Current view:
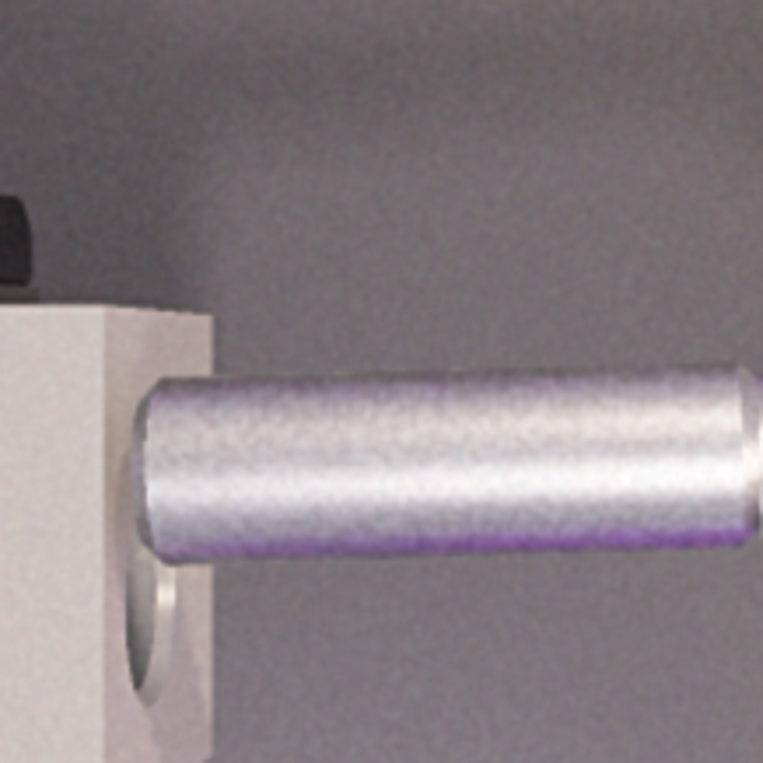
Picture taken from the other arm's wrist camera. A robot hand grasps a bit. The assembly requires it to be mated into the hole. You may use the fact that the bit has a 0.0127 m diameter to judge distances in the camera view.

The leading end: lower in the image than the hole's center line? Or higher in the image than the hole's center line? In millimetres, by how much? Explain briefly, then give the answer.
Leading end at (146, 472), hole at (151, 599)
Gap along the axis ≈ 1.9 mm
Pushed straight in, it lands at (117, 472)
Its miss has a component of 127.5 px toward the top of the picture
Scale that way ≈ 14.58 px/mm
Offset = 127.5 / 14.58 = 8.7 mm
Final answer: higher, 8.7 mm
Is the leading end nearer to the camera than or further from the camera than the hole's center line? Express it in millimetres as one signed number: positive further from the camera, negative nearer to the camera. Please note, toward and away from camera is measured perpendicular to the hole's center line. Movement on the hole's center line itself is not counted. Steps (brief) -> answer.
Leading end at (146, 472), hole at (151, 599)
Gap along the axis ≈ 1.9 mm
Pushed straight in, it lands at (117, 472)
Its miss has a component of 35.5 px nearer to the camera
Scale that way ≈ 3.38 px/mm
Offset = 35.5 / 3.38 = 10.5 mm
Final answer: -10.5
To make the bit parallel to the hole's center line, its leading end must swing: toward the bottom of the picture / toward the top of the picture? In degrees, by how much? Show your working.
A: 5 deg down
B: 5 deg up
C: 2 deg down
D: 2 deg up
Leading end at (146, 472)
30 mm back along its center line: (596, 458)
If it were straight, that would be at (596, 472)
The difference has a component of 13.8 px toward the top of the picture
At about 14.97 px/mm, that's 13.8 / 14.97 = 0.9 mm
Its back end leans asin(0.9 / 30) = 2° that way, so its leading end points toward the bottom of the picture
Final answer: D
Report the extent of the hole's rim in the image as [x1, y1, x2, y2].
[129, 506, 171, 693]
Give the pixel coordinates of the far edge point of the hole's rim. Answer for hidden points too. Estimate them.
(171, 597)
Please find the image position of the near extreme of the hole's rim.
(129, 602)
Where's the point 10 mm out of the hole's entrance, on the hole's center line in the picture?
(292, 599)
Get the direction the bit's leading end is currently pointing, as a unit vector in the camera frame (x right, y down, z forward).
[-1.00, 0.03, -0.02]
